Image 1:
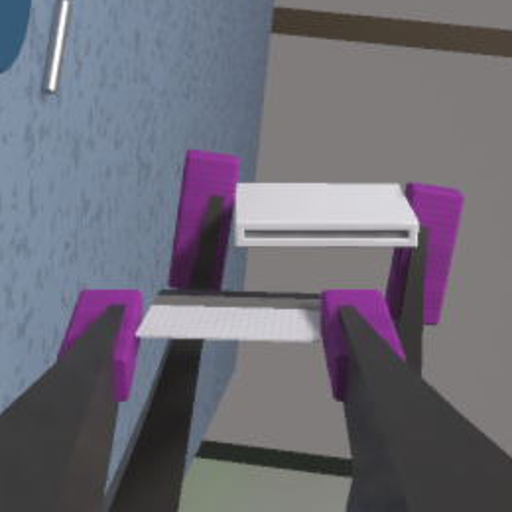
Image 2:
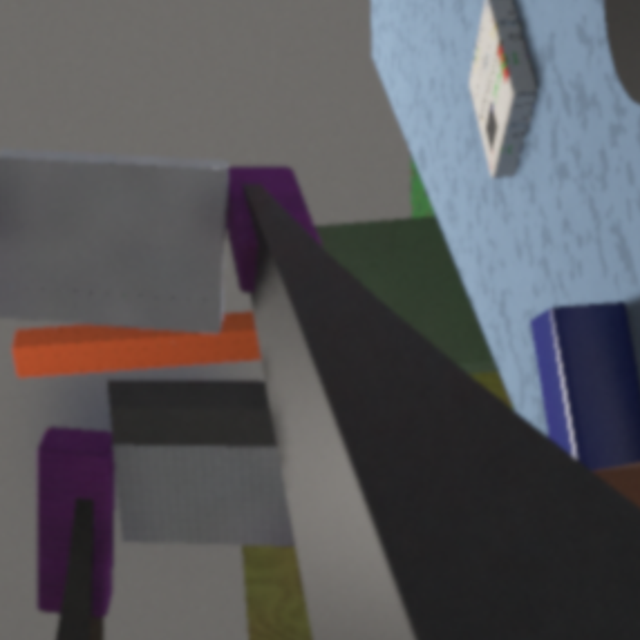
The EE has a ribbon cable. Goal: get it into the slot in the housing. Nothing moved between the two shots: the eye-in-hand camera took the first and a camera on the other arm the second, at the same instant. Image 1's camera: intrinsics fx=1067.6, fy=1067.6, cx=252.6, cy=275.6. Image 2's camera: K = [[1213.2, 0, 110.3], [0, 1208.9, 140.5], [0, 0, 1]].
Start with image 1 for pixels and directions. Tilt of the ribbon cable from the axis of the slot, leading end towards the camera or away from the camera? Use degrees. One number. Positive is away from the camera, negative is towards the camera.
7
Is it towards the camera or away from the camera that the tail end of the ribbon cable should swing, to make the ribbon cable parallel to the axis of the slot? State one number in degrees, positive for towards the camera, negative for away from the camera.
-7
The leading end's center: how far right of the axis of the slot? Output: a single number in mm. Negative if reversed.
-16.3
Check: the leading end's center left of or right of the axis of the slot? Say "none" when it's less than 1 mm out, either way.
left
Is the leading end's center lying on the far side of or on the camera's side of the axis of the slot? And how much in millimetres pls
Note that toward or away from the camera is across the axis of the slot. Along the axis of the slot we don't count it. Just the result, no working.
far side, 7.2 mm
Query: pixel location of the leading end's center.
(239, 292)
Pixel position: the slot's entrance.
(326, 234)
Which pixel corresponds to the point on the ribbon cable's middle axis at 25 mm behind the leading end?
(227, 335)
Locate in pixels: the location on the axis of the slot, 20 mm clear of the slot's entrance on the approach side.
(337, 275)
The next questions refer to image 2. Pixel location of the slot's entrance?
(108, 320)
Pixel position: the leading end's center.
(209, 381)
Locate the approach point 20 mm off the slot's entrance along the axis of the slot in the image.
(106, 447)
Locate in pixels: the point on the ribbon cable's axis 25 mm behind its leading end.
(219, 535)
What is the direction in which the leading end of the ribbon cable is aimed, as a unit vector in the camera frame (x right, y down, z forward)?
[-0.08, -0.94, -0.34]
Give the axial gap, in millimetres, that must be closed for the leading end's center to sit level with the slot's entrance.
3.9 mm
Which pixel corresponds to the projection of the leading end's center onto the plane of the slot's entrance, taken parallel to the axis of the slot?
(210, 355)
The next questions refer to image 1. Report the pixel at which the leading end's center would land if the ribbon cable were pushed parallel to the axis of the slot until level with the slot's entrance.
(239, 284)
